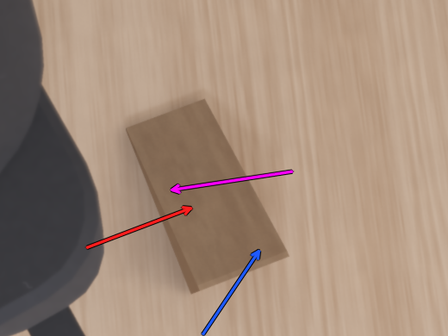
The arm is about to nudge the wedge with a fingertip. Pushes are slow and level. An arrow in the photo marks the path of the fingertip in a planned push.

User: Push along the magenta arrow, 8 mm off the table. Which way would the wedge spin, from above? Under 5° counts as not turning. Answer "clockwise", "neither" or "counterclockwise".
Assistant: counterclockwise
